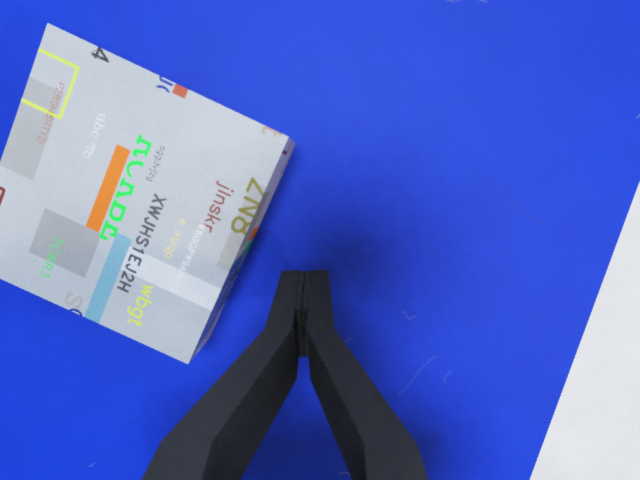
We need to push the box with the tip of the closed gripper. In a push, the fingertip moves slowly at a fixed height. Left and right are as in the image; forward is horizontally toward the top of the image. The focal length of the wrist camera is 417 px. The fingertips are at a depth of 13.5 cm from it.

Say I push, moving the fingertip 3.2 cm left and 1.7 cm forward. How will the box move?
It slides along with almost no turn.

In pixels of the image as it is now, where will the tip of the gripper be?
(206, 242)

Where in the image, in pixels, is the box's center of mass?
(138, 200)

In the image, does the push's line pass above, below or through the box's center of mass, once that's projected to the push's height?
Through it

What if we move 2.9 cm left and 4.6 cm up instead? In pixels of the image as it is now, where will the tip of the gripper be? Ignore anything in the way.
(157, 351)
